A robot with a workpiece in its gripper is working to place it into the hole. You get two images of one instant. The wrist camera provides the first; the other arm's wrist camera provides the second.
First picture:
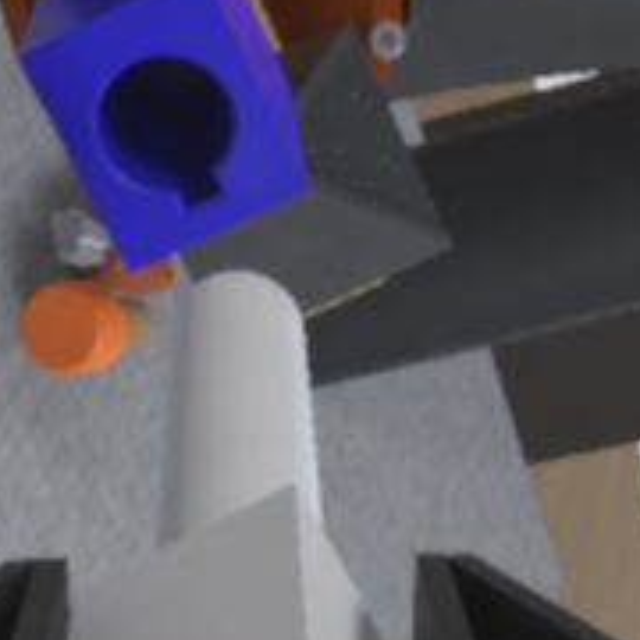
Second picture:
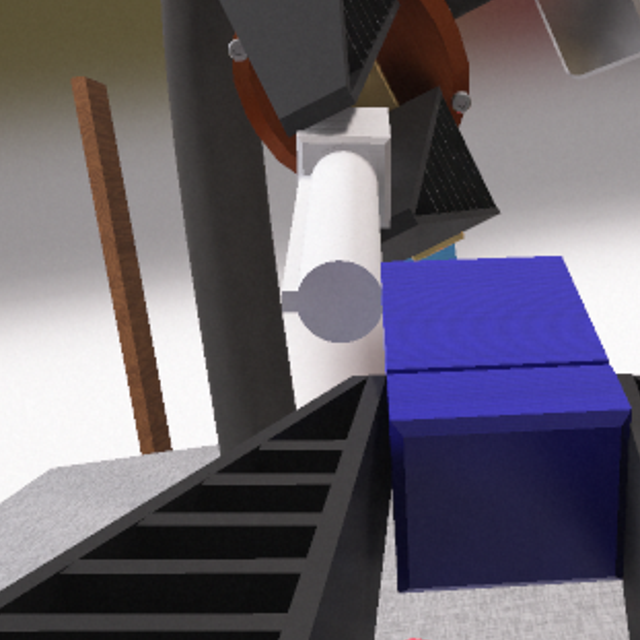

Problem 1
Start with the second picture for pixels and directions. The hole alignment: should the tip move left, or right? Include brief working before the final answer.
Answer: Tip at [340, 302], hole at [472, 329]
Gap along the axis ≈ 13.8 mm
Pushed straight in, it lands at [339, 342]
Its miss has a component of 133.9 px left
Scale that way ≈ 8.29 px/mm
Offset = 133.9 / 8.29 = 16.2 mm
=> right
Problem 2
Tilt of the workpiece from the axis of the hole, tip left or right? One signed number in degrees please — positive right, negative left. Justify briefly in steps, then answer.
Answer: Tip at [340, 302]
50 mm back along its center line: [343, 199]
If it were straight, that would be at [342, 196]
The difference has a component of 0.7 px right
At about 6.11 px/mm, that's 0.7 / 6.11 = 0.1 mm
Its back end leans asin(0.1 / 50) = 0° that way
=> 0
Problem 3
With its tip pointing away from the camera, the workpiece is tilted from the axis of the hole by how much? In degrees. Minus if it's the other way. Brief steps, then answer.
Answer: Tip at [340, 302]
50 mm back along its center line: [343, 199]
If it were straight, that would be at [342, 196]
The difference has a component of 3.6 px farther from the camera
At about 5.99 px/mm, that's 3.6 / 5.99 = 0.6 mm
Its back end leans asin(0.6 / 50) = 1° that way, so its tip points closer to the camera
=> -1
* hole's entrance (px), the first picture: [164, 124]
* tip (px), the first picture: [237, 335]
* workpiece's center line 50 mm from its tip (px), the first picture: [240, 571]
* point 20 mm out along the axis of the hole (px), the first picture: [161, 180]
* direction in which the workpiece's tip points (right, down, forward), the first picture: [-0.04, -0.44, 0.90]
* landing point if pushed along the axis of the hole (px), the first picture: [234, 289]
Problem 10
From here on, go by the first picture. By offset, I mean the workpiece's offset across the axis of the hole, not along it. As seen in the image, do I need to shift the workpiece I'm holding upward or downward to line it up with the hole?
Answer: upward
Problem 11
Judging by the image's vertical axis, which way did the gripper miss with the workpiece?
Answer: Down
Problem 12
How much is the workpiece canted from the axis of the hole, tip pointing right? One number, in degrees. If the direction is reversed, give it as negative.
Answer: 1
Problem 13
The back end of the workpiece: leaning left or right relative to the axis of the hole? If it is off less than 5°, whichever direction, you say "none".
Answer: none
